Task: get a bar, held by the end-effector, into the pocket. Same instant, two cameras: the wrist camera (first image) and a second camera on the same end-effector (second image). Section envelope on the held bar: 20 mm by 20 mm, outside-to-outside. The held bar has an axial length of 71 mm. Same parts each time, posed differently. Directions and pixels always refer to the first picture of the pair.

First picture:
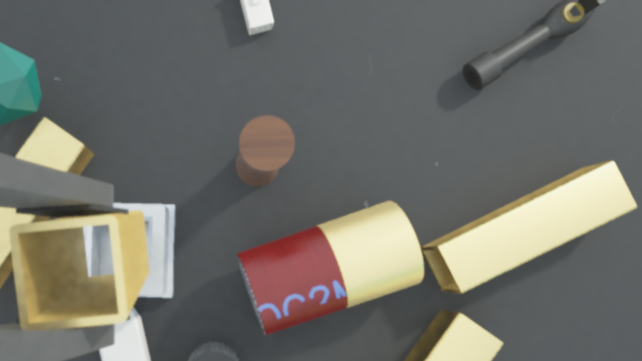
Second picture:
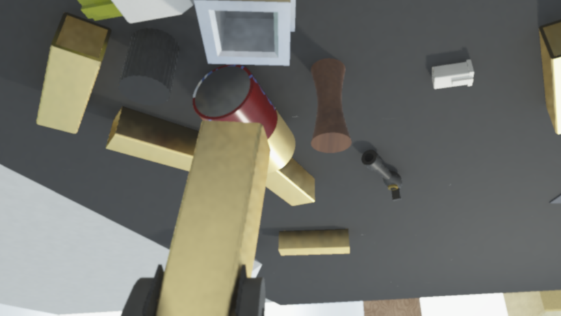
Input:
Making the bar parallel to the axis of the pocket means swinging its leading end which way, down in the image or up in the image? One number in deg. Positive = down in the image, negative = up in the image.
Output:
6
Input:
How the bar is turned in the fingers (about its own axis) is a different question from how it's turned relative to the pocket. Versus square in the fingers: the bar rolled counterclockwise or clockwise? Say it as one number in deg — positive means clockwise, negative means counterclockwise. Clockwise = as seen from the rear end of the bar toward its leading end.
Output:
-5
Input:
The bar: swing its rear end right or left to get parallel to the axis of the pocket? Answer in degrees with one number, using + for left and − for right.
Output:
3
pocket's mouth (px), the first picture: (119, 248)

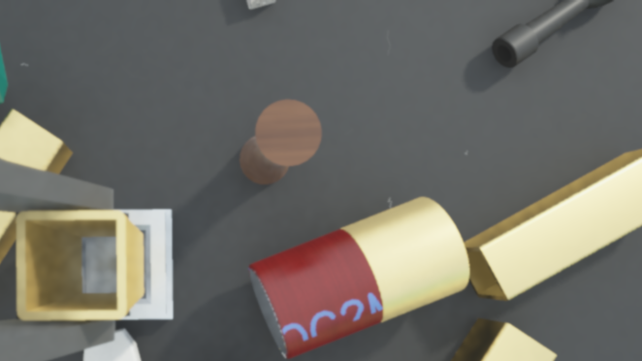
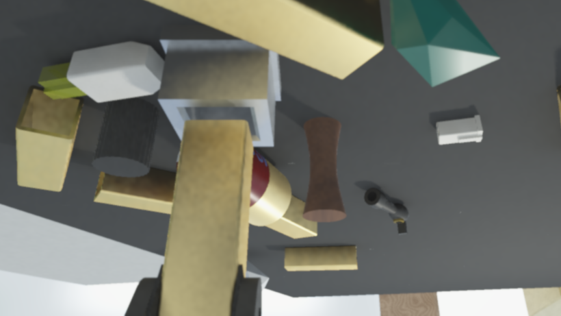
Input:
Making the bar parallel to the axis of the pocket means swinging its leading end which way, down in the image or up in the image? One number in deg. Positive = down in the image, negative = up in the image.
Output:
0
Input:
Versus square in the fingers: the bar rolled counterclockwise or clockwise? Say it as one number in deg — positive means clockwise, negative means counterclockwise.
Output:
0
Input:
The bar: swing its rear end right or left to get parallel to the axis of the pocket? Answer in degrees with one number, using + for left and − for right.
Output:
0
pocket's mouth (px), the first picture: (111, 264)
